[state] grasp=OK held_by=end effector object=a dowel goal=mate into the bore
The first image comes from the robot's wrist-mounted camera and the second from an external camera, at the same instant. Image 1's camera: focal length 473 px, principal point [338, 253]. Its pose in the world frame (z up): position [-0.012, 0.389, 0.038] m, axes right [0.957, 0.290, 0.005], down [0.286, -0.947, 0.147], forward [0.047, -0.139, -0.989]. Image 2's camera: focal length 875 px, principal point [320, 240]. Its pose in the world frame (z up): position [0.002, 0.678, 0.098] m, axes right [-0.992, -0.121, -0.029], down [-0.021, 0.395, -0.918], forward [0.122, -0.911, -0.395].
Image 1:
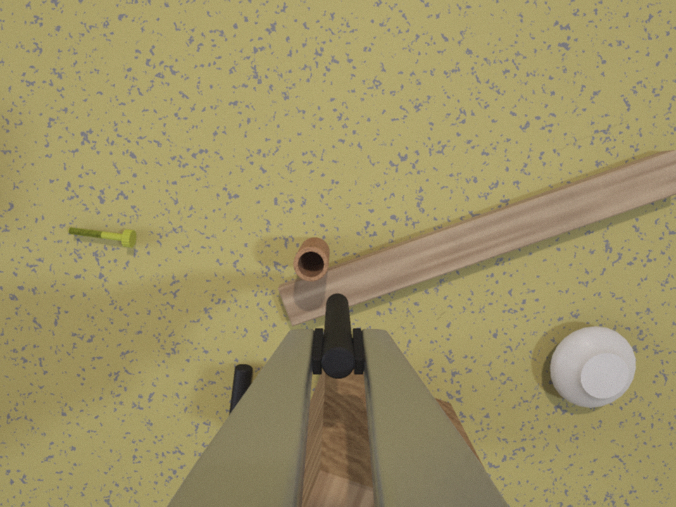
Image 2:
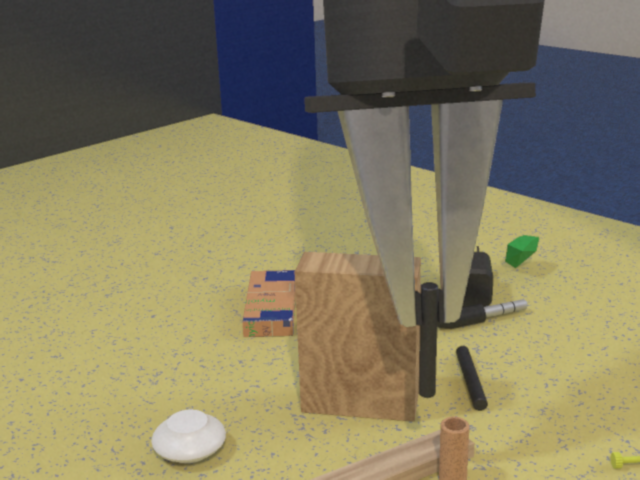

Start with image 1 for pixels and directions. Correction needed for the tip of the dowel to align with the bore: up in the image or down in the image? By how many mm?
up, 11.8 mm

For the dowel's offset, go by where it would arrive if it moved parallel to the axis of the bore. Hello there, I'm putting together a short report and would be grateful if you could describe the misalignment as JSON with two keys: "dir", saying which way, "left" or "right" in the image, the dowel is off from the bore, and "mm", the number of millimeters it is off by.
{"dir": "right", "mm": 9.1}
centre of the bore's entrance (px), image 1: [310, 264]
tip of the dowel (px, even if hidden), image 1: [337, 303]
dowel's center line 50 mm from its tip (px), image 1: [338, 359]
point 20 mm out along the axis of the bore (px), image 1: [307, 275]
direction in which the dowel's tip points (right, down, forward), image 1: [-0.01, -0.15, 0.99]
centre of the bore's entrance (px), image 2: [455, 424]
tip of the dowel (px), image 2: [427, 394]
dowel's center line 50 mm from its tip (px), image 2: [429, 291]
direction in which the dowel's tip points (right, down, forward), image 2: [0.03, 0.92, 0.39]
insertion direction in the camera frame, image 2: [0.03, 0.92, 0.39]
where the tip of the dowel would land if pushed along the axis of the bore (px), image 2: [426, 411]
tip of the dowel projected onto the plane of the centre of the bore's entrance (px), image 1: [337, 297]

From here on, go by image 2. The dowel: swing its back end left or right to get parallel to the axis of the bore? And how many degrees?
0°

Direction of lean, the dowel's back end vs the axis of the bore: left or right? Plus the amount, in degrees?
0°

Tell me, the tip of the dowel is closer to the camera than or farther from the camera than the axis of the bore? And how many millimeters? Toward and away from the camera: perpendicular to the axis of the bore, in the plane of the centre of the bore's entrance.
farther, 8.3 mm

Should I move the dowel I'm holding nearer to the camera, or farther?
I should move it nearer.
